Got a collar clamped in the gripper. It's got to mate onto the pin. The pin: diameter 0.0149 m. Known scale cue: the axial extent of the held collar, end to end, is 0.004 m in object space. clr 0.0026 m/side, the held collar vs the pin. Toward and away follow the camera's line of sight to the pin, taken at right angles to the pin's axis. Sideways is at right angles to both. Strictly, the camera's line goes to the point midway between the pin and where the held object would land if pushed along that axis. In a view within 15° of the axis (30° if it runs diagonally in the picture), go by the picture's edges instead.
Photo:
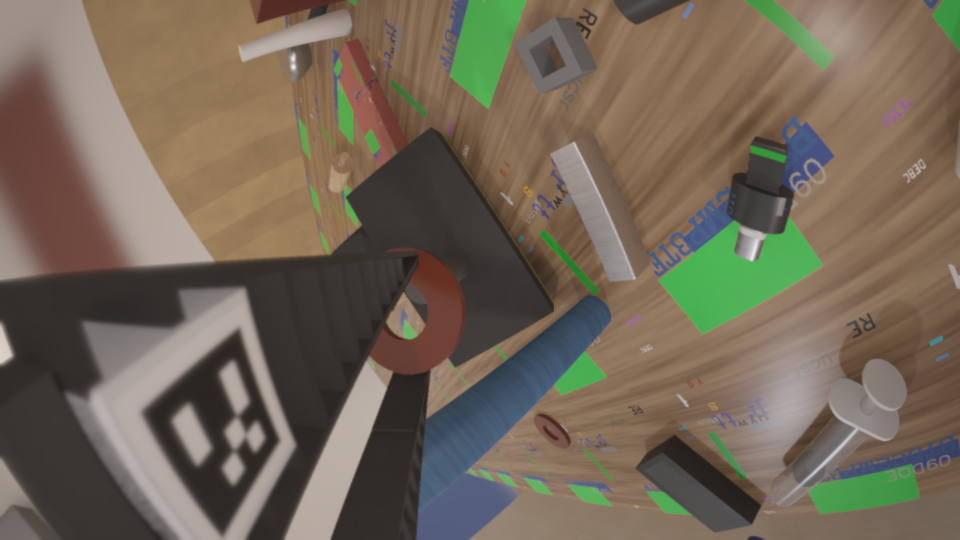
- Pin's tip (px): (420, 286)
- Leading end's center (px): (407, 310)
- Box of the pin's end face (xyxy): [404, 269, 437, 303]
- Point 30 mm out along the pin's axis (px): (390, 303)
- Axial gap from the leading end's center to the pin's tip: 25.7 mm
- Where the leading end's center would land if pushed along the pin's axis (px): (431, 295)
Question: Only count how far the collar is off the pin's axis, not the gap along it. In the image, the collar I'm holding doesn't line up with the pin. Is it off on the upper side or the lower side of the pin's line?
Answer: lower
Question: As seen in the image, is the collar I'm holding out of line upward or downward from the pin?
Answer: downward
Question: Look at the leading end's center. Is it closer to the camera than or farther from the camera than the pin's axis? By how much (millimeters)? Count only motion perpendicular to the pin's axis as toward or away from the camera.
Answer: Closer, 2.1 mm
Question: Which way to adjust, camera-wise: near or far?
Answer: Far.
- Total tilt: 13 deg
